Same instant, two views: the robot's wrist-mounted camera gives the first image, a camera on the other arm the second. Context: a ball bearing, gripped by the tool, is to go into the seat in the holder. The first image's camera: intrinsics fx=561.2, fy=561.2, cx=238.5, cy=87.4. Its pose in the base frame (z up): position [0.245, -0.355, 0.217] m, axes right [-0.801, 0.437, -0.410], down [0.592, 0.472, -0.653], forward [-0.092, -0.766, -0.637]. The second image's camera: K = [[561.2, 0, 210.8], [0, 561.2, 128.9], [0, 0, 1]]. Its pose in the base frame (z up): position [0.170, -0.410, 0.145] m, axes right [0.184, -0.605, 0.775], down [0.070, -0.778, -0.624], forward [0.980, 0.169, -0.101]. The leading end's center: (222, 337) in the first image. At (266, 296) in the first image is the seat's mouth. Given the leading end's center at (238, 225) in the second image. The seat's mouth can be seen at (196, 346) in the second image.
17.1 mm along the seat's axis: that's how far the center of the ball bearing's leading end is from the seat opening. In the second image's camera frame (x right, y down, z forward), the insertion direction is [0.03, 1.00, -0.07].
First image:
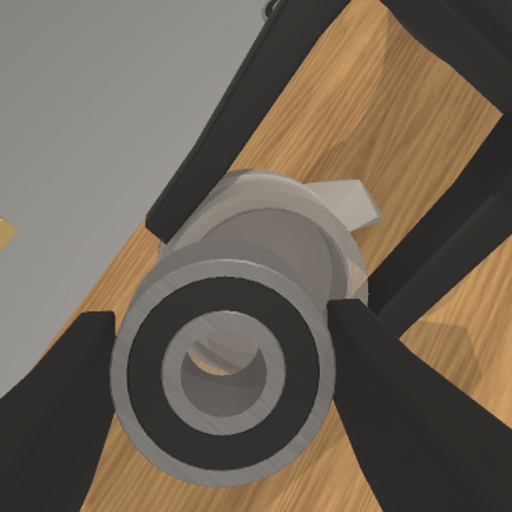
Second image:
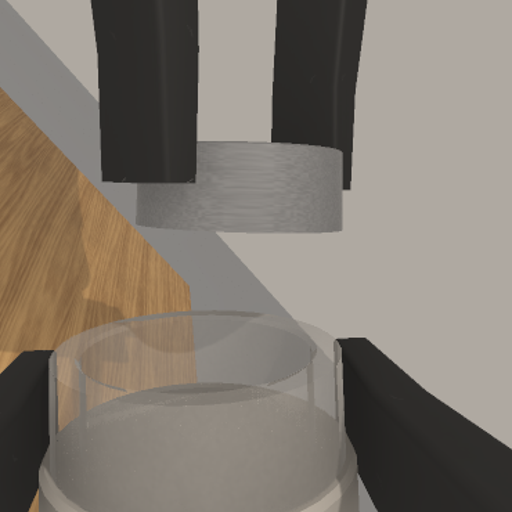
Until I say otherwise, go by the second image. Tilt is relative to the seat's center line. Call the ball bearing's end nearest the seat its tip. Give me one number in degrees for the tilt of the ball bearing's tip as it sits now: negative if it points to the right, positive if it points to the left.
+3.1°
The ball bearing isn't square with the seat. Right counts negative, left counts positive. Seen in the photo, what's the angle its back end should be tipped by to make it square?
3.1°
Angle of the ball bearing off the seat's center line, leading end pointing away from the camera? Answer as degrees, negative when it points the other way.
-2.6
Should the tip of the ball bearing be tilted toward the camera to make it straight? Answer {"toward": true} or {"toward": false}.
{"toward": false}
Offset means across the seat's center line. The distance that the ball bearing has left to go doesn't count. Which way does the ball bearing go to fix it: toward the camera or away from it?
Toward the camera, 7.7 mm.
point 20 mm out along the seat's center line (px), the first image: (285, 338)
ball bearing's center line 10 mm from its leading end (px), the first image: (223, 365)
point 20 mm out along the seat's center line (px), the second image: (192, 213)
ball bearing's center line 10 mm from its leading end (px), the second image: (239, 166)
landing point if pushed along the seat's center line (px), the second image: (241, 330)
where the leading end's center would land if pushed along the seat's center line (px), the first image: (215, 301)
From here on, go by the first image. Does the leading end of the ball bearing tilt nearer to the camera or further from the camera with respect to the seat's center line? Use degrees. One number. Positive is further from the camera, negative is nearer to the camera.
1.5
